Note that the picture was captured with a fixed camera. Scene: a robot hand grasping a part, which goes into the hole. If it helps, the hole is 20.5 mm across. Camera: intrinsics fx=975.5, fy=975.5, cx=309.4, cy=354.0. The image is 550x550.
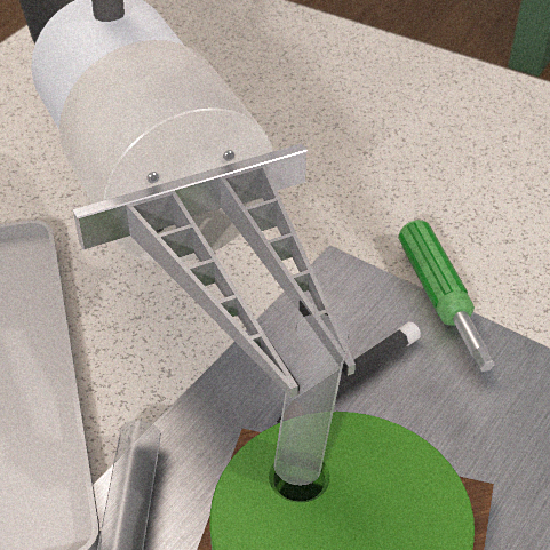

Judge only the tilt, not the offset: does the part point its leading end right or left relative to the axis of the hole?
left
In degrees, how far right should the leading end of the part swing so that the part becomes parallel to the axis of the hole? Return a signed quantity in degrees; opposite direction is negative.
6
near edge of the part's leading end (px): (296,484)
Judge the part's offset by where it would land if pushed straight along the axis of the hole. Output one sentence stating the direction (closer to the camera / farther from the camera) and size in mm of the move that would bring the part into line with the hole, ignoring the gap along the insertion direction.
Move it 1.8 mm closer to the camera.
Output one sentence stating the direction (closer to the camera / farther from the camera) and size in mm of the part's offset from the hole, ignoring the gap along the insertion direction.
The part is 1.8 mm farther from the camera.
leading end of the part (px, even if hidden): (297,468)
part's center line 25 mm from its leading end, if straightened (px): (298,430)
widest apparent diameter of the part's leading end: 43 px
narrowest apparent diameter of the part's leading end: 32 px
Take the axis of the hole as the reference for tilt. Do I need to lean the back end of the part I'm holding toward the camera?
Yes.
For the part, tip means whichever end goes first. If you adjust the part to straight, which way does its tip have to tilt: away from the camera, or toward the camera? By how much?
Away from the camera, 7 degrees
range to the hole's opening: 38.9 cm
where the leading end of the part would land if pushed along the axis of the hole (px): (297,472)
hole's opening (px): (299,476)
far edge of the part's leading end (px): (297,453)
